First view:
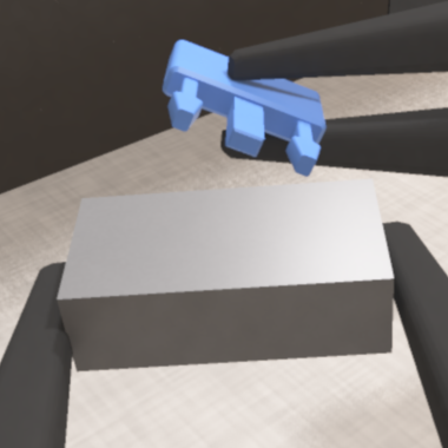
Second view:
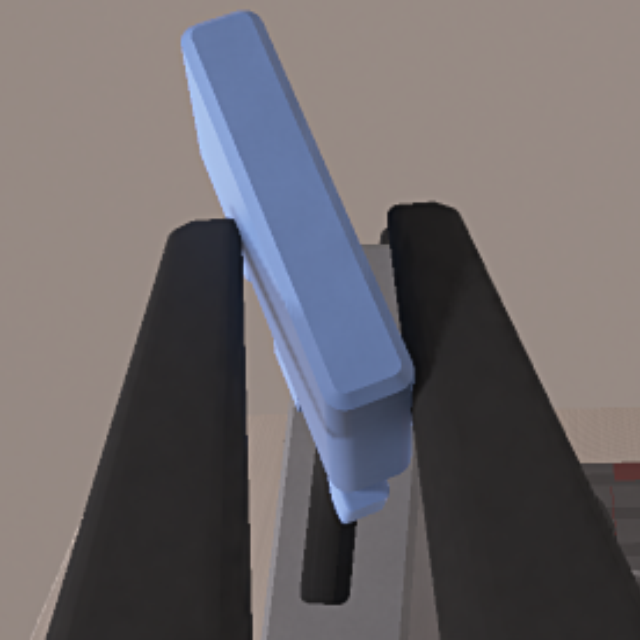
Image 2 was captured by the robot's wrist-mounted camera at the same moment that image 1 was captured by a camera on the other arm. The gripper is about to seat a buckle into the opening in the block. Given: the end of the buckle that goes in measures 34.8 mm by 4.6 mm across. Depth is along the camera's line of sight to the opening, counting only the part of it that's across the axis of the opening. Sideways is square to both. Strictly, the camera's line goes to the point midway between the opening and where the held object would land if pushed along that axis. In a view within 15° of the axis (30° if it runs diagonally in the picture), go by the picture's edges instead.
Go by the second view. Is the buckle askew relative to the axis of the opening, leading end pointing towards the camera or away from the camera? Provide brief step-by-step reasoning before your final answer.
If it were straight, the buckle would be seen about 26° from end-on
It's seen about 23° from end-on
Its tail end leans 26 - 23 = 3° towards the camera, so its leading end points away from the camera
So: Away
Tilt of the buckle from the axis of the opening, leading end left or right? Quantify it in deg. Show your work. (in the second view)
Leading end at (308, 376)
30 mm back along its center line: (295, 242)
If it were straight, that would be at (243, 242)
The difference has a component of 45.9 px right
At about 11.42 px/mm, that's 45.9 / 11.42 = 4.0 mm
Its tail end leans asin(4.0 / 30) = 8° that way, so its leading end points left
So: Left, 8 degrees
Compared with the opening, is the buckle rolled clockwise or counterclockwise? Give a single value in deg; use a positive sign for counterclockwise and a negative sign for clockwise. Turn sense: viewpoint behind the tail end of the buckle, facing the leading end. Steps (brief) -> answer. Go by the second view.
Across its leading end, its midline runs from (287, 384) to (329, 368)
Matched to the opening, that would run from (285, 374) to (330, 378)
So it's rolled about 27° counterclockwise
So: +27
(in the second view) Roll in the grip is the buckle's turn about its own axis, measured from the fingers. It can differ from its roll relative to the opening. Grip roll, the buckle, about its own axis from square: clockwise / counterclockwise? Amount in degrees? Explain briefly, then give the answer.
Across its leading end, its midline runs from (287, 384) to (329, 368)
Square in the fingers, that would run from (285, 378) to (330, 374)
So it's rolled about 17° counterclockwise
So: Counterclockwise, 17 degrees
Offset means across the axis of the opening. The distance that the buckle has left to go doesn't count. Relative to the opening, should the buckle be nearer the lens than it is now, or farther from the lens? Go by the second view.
Farther
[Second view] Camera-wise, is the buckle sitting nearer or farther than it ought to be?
nearer
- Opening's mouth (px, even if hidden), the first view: (232, 215)
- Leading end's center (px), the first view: (244, 143)
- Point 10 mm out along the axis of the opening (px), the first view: (232, 183)
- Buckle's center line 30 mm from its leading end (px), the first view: (245, 91)
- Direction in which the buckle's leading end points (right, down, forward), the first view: [0.00, 0.44, -0.90]
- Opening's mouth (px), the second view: (339, 447)
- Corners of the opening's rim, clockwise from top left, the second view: (330, 305), (376, 305), (349, 605), (298, 603)
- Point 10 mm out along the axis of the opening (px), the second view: (323, 415)
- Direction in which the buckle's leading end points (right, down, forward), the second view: [0.01, 0.55, 0.84]
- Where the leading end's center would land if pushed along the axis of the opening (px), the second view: (352, 468)
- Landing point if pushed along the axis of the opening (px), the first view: (245, 221)
